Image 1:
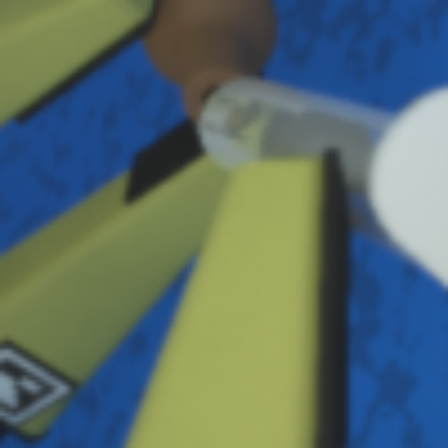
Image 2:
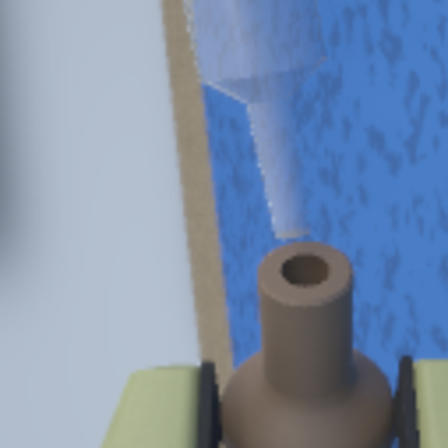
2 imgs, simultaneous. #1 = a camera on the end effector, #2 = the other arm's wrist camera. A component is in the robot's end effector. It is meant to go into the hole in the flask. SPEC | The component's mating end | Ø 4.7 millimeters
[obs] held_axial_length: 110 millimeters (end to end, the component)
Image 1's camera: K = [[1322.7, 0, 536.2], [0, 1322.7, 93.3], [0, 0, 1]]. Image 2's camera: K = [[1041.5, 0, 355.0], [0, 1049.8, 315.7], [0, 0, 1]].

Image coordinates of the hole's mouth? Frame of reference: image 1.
[219, 100]
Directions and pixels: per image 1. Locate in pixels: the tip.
[215, 113]
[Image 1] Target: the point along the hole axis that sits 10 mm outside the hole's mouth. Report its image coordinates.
[223, 135]
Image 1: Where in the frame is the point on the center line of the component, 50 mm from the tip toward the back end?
[328, 155]
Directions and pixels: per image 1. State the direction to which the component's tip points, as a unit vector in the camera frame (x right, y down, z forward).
[-0.47, -0.08, 0.88]
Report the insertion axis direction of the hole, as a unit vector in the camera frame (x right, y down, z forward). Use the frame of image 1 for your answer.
[-0.26, -0.49, 0.83]
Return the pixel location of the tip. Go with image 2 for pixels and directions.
[293, 233]
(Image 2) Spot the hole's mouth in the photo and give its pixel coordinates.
[305, 270]
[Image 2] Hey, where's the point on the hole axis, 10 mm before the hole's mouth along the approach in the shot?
[304, 196]
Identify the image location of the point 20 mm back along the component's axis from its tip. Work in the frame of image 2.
[257, 39]
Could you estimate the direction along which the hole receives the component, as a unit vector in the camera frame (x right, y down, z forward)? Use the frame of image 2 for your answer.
[-0.02, 0.72, 0.70]
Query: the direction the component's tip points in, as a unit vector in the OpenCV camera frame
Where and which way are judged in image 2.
[0.16, 0.93, 0.33]
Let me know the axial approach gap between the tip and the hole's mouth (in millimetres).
5.2 mm
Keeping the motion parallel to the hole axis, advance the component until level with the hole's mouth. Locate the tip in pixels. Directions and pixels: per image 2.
[294, 270]
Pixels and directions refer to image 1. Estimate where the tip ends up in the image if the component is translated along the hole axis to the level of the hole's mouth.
[213, 96]
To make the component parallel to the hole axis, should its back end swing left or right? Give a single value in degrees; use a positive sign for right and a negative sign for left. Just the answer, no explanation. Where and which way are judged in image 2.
8.7
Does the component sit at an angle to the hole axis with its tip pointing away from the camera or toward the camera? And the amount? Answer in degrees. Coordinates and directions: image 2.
toward, 25.4°
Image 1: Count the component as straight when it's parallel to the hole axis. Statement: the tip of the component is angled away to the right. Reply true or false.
false
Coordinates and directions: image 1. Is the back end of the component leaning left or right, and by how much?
Right, 13.7°
